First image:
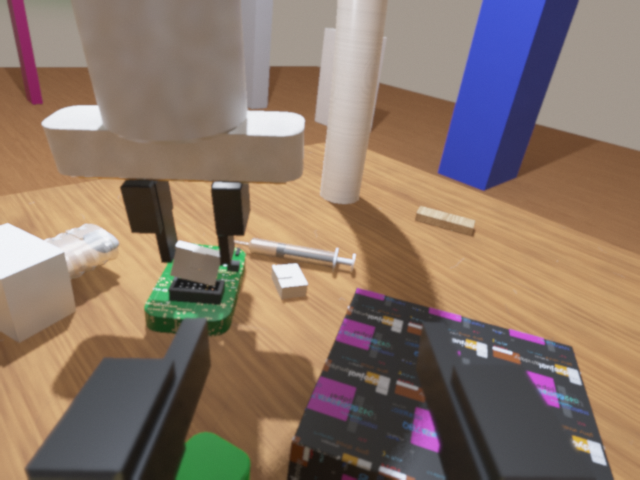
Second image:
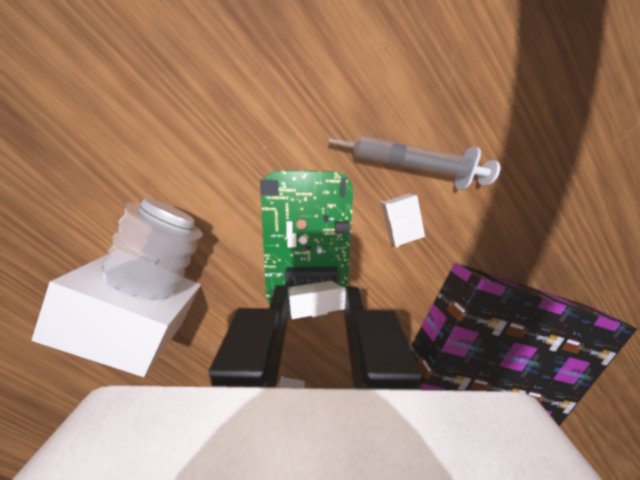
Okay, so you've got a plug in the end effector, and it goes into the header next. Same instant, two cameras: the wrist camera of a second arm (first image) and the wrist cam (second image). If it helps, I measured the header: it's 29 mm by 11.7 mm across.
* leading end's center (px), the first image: [193, 277]
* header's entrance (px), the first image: [197, 284]
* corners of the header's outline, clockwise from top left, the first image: [177, 277], [220, 281], [217, 291], [172, 287]
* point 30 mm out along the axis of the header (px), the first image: [196, 245]
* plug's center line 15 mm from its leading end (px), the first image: [198, 256]
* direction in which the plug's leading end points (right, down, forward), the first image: [-0.30, 0.93, 0.22]
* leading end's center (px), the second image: [310, 293]
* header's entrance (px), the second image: [312, 284]
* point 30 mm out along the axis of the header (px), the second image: [315, 312]
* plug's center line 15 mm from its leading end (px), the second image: [316, 300]
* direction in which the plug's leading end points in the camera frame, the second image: [-0.27, -0.04, 0.96]
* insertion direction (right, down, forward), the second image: [-0.08, -0.30, 0.95]
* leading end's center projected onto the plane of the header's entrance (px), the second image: [309, 287]
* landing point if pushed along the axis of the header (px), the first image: [193, 286]

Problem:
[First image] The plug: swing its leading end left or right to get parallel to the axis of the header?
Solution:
right

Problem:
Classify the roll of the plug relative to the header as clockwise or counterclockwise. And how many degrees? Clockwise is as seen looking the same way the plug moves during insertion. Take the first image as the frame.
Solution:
3.5° counterclockwise

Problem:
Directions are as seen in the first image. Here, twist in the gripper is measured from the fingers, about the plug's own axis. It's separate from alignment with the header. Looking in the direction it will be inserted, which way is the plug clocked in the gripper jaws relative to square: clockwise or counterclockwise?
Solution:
Counterclockwise

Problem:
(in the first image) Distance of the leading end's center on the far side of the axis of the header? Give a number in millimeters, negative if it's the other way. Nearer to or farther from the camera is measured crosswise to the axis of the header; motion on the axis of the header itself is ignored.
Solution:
-1.8

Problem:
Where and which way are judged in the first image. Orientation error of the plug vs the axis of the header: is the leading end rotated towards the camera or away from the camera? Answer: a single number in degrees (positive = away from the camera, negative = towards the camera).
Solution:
-11.6

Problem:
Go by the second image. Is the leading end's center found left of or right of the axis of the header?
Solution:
left
